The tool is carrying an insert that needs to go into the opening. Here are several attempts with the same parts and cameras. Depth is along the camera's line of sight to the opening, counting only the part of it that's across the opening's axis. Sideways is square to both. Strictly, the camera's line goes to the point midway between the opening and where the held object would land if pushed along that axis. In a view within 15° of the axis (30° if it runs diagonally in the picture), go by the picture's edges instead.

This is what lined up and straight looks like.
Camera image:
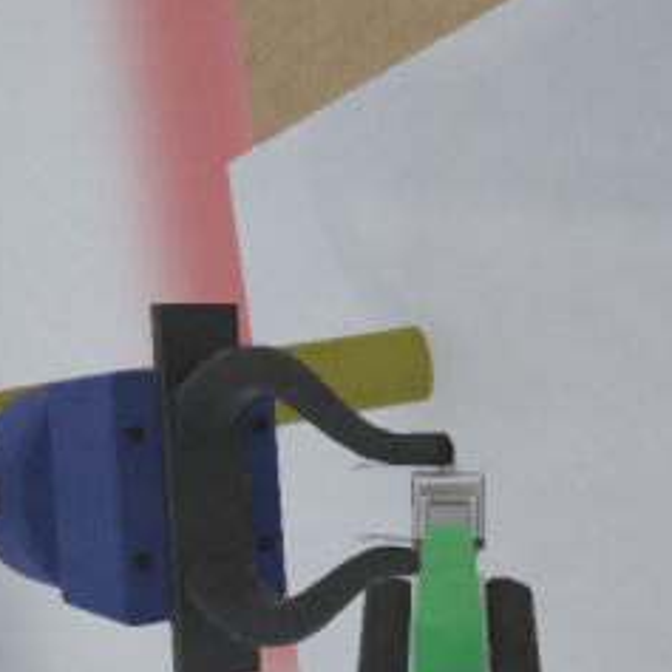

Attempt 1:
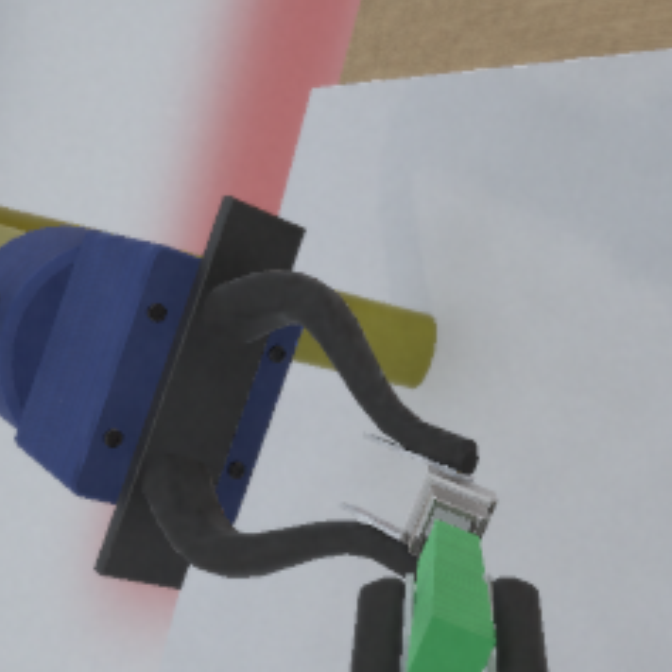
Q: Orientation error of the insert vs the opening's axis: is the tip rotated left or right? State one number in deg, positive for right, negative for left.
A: 0
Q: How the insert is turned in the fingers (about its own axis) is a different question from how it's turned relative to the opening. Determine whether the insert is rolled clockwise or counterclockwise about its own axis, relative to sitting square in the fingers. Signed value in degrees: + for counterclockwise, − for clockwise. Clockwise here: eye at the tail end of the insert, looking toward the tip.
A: -23
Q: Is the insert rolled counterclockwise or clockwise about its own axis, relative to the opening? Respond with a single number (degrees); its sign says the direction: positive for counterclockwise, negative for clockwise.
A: 0
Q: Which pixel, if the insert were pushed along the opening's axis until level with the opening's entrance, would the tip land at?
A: (448, 536)

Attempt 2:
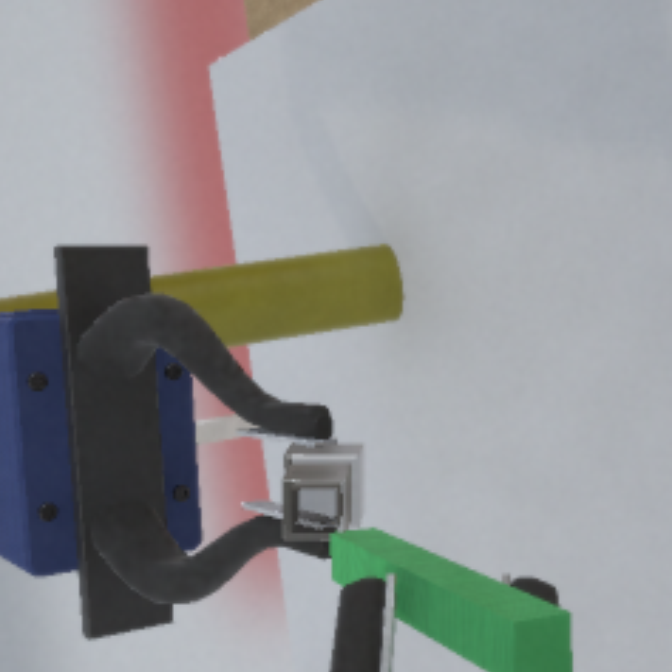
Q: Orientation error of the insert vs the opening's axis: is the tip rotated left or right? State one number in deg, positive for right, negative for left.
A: -23
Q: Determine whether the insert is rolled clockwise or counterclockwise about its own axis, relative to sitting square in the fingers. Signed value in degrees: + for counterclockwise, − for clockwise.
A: 1
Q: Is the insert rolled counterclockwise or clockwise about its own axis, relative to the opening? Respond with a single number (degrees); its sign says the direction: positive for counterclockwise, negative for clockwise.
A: 1
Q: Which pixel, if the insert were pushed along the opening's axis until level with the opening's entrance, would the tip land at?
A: (360, 529)

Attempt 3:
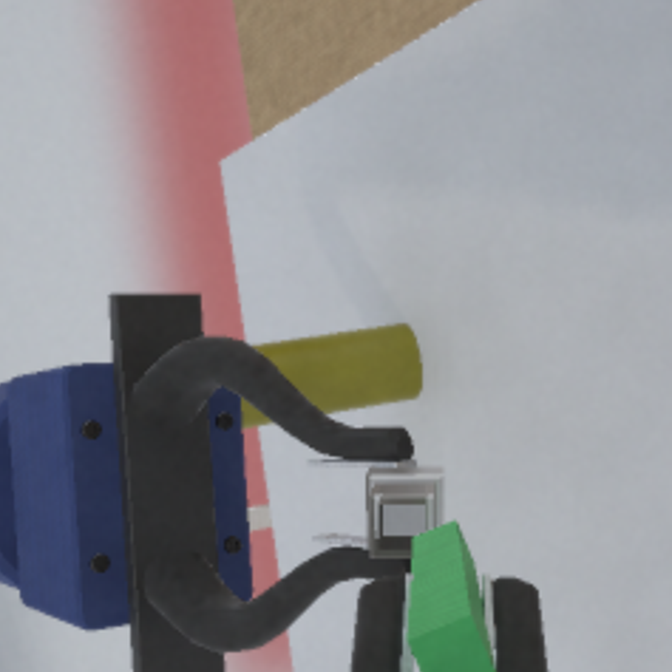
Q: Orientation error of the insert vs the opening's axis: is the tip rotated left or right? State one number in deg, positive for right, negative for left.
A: -1
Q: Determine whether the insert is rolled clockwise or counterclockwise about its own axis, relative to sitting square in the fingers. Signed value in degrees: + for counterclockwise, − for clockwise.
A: 22
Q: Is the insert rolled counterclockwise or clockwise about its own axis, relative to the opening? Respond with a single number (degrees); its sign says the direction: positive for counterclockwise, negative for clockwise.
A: 22
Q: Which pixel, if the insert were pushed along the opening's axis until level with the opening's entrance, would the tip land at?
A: (443, 542)

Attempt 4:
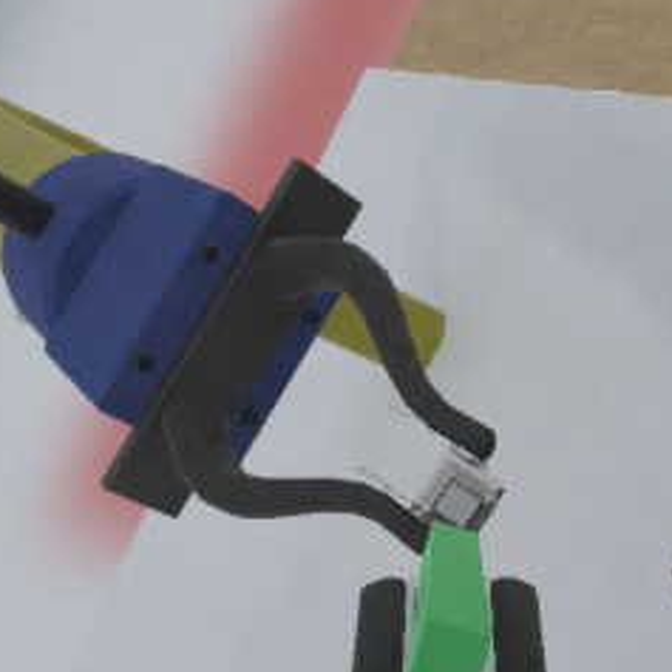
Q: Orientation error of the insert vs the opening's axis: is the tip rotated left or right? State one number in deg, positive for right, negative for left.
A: 0
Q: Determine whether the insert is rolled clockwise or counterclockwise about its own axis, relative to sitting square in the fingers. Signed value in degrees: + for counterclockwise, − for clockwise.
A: -17
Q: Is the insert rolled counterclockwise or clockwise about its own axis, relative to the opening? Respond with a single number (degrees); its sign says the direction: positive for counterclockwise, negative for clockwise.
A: 18
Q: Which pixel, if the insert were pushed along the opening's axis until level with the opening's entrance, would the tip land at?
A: (448, 520)

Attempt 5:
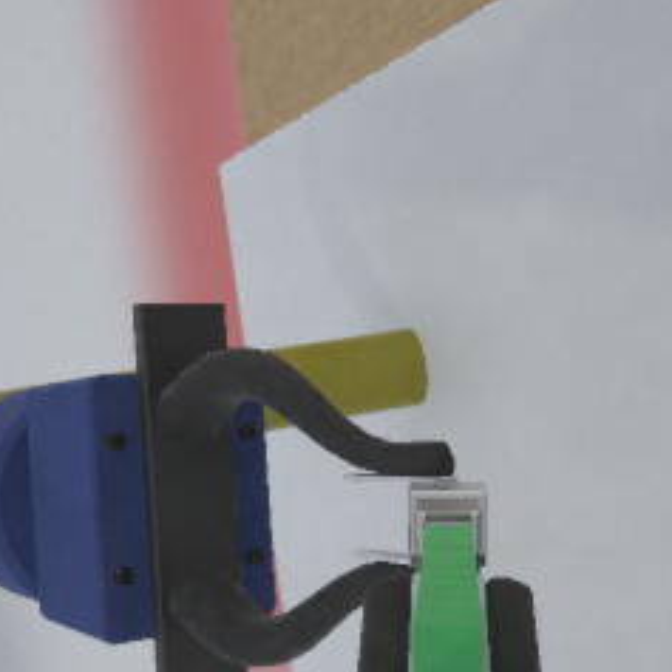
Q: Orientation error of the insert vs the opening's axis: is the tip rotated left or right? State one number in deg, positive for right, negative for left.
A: 0
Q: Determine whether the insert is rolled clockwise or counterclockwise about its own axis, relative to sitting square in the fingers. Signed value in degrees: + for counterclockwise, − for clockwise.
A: 0
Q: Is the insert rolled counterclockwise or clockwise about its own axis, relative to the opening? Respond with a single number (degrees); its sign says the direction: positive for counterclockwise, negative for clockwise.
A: 0
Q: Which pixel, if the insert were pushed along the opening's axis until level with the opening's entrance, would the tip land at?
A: (448, 545)

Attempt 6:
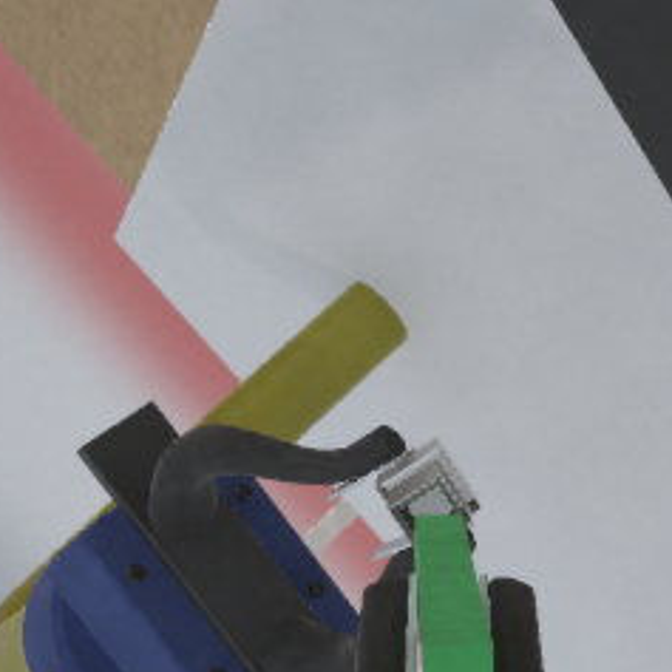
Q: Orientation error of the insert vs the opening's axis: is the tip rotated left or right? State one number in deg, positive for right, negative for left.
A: 0
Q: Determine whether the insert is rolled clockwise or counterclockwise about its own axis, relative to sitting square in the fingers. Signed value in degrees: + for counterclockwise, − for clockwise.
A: 0
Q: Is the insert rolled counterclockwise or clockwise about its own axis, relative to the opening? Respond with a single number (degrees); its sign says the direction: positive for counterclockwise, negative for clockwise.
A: -33
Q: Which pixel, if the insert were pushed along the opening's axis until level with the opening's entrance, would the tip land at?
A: (436, 524)

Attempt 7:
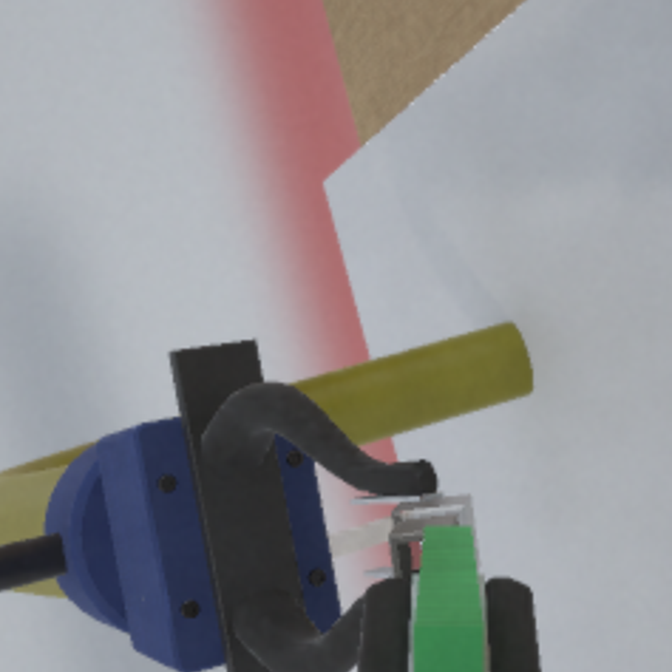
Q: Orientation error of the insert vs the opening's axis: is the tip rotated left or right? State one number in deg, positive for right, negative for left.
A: -6
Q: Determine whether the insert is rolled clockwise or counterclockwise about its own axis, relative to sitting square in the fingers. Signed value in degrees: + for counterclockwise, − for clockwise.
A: 0
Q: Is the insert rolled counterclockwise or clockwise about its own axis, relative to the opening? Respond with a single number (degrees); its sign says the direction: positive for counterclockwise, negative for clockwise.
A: -7
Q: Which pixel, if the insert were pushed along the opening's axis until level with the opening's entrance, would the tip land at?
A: (453, 538)
